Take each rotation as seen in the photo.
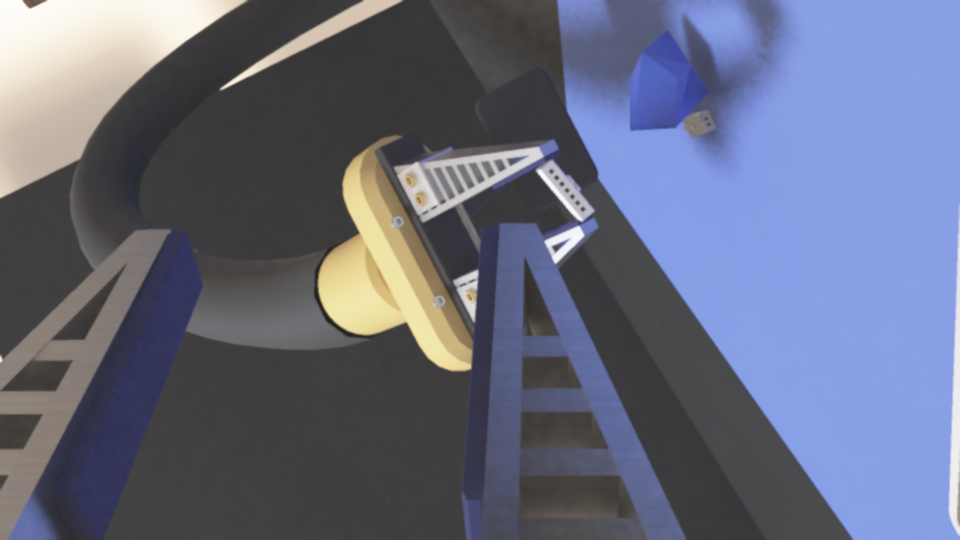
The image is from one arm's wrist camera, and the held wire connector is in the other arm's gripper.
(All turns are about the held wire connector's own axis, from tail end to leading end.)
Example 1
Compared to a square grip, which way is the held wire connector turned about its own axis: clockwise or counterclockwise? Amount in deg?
13° counterclockwise
